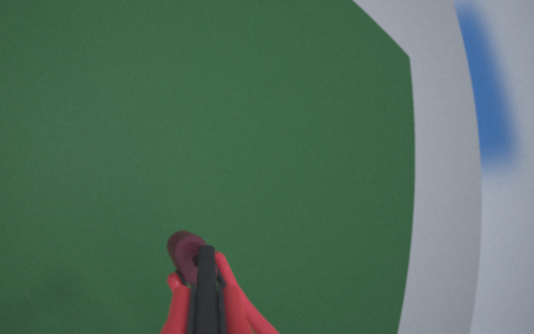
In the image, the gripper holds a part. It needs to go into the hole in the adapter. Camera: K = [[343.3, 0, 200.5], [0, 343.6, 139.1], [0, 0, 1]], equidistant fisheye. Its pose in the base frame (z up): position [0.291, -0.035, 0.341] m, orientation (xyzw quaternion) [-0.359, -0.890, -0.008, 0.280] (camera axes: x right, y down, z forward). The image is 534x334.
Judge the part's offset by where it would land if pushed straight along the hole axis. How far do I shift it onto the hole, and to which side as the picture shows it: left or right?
2.9 mm to the left
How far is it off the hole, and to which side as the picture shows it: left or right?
2.9 mm to the right
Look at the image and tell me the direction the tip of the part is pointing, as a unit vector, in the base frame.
[-0.52, 0.20, -0.83]
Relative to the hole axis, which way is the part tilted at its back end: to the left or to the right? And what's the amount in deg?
Left, 19°
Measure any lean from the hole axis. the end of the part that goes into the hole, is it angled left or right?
right
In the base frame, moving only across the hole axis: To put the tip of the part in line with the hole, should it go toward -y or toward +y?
+y
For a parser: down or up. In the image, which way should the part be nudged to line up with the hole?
down
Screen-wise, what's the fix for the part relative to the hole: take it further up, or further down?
Take it further down on the screen.
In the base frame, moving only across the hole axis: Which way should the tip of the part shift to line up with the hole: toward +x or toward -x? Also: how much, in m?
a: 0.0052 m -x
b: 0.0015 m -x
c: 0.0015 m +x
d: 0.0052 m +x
d
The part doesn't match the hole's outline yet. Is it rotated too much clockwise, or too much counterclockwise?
It's rotated too much clockwise.
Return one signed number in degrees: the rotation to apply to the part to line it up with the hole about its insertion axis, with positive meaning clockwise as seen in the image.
-23
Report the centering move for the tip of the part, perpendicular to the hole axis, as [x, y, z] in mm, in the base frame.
[5.2, 1.1, -1.0]
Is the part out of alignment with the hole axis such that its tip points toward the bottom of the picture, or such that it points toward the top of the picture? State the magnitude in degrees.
Up, 9°
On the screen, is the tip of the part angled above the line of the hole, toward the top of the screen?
Yes
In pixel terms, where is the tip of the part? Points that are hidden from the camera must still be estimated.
[206, 249]
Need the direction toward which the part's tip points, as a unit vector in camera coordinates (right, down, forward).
[0.01, -0.03, 1.00]
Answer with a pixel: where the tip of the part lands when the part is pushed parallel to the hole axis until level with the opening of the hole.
[205, 248]
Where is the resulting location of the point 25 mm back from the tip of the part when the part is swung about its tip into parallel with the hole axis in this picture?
[231, 262]
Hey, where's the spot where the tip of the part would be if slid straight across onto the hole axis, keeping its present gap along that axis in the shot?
[199, 260]
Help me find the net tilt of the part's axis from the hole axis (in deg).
21°
